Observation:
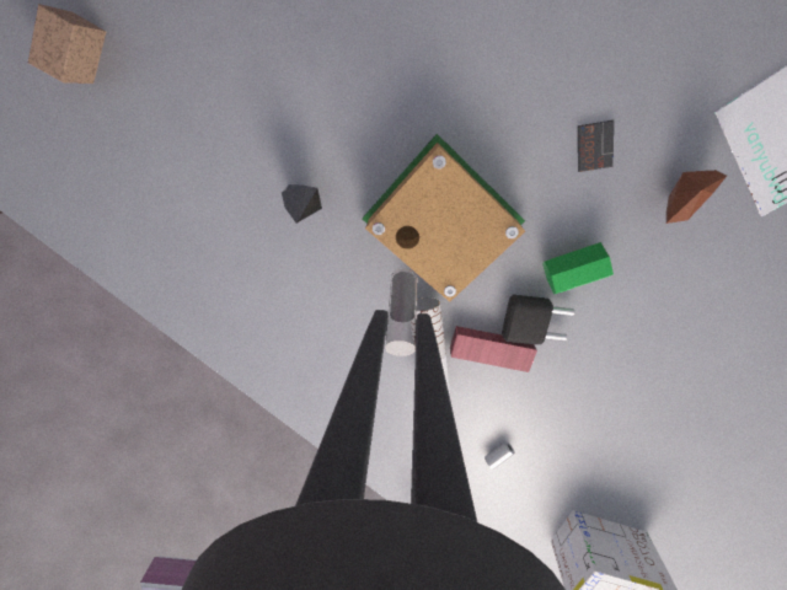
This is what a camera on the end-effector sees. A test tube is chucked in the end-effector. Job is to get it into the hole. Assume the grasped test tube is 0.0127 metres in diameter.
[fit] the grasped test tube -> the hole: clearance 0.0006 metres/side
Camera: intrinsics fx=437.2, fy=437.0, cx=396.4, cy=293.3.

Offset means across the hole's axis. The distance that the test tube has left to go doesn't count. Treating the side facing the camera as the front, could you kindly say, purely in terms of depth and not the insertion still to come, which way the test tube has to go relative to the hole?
Toward the front
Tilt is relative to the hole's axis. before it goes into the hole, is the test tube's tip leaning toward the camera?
yes
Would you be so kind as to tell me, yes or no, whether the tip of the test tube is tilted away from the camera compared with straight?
No
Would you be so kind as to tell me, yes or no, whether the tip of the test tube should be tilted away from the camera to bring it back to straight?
Yes
